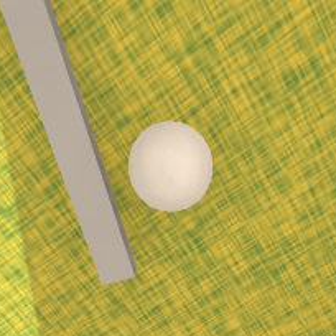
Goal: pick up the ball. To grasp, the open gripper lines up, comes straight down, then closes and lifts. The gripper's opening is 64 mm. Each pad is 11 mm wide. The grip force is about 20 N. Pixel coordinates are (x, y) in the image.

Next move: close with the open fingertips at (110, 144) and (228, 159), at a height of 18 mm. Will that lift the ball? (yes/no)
yes
